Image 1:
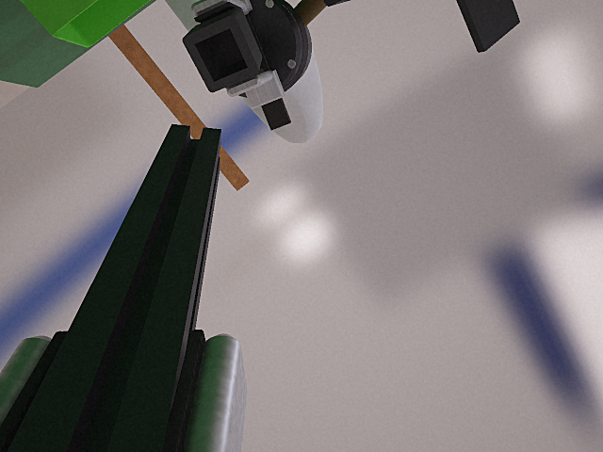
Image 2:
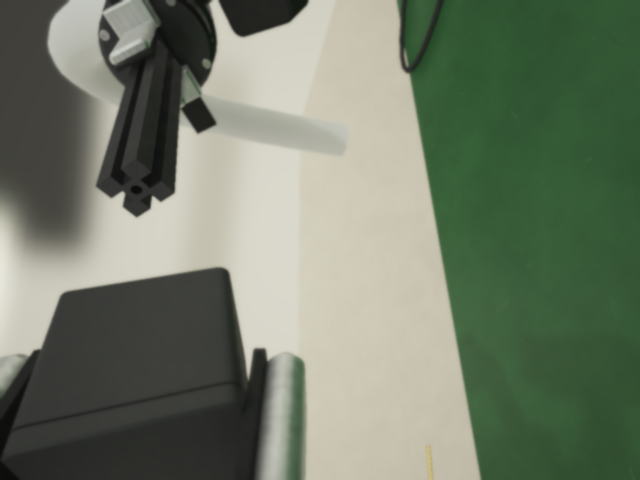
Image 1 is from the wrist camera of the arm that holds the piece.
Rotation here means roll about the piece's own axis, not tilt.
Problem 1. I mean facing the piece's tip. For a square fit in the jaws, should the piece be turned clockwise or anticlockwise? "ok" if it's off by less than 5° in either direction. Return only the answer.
clockwise
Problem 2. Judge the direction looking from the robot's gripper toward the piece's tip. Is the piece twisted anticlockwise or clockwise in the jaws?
clockwise
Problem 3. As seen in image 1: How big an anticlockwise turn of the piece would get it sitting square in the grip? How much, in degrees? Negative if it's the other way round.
8.1
